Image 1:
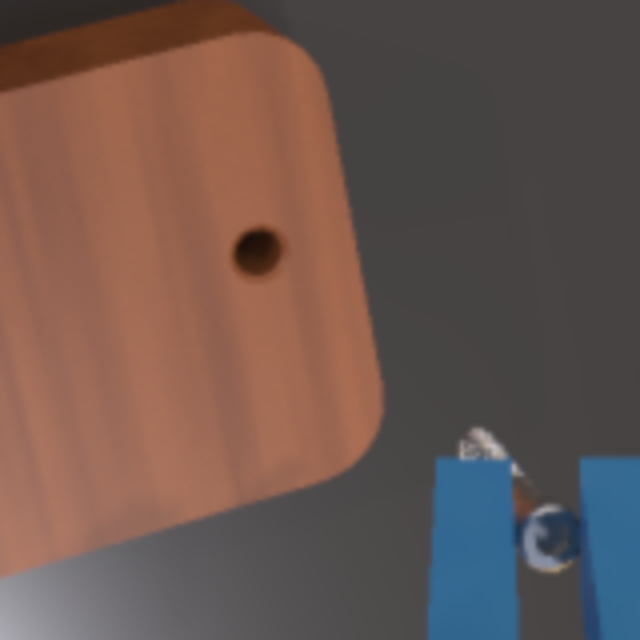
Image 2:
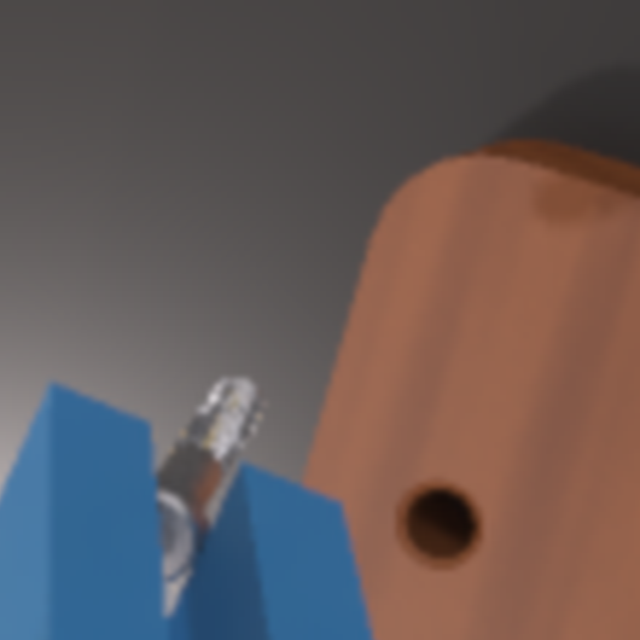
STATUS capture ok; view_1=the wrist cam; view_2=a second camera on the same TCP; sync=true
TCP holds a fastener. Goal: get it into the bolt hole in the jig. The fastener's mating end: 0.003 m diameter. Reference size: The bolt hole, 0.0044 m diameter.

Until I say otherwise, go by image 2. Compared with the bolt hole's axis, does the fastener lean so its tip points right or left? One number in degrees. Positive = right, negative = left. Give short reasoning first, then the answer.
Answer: Tip at (237, 403)
10 mm back along its center line: (201, 459)
If it were straight, that would be at (187, 430)
The difference has a component of 12.9 px right
At about 19.18 px/mm, that's 12.9 / 19.18 = 0.7 mm
Its rear end leans asin(0.7 / 10) = 4° that way, so its tip points left
Final answer: -4

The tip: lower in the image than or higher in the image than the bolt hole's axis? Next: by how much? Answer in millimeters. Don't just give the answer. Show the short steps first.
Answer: Tip at (237, 403), bolt hole at (438, 525)
Gap along the axis ≈ 29.5 mm
Pushed straight in, it lands at (357, 339)
Its miss has a component of 181.1 px up in the image
Scale that way ≈ 16.21 px/mm
Offset = 181.1 / 16.21 = 11.2 mm
Final answer: higher, 11.2 mm

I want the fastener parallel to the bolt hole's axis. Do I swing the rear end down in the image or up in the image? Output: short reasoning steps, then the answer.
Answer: Tip at (237, 403)
10 mm back along its center line: (201, 459)
If it were straight, that would be at (187, 430)
The difference has a component of 28.7 px down in the image
At about 19.68 px/mm, that's 28.7 / 19.68 = 1.5 mm
Its rear end leans asin(1.5 / 10) = 9° that way, so its tip points up in the image
Final answer: up

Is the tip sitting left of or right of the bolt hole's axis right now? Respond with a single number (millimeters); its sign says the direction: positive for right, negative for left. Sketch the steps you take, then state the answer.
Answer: Tip at (237, 403), bolt hole at (438, 525)
Gap along the axis ≈ 29.5 mm
Pushed straight in, it lands at (357, 339)
Its miss has a component of 81.4 px left
Scale that way ≈ 16.17 px/mm
Offset = 81.4 / 16.17 = 5.0 mm
Final answer: -5.0
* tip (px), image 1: (476, 447)
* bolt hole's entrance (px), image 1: (259, 254)
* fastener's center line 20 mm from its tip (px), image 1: (543, 528)
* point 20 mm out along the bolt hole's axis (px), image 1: (325, 326)
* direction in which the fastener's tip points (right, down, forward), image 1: [-0.15, -0.14, 0.98]
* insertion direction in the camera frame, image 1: [-0.28, -0.23, 0.93]
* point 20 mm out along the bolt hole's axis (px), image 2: (368, 586)
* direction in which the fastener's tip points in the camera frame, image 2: [0.31, -0.15, 0.94]
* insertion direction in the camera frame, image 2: [0.38, 0.00, 0.93]
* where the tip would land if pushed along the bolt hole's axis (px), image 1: (361, 327)
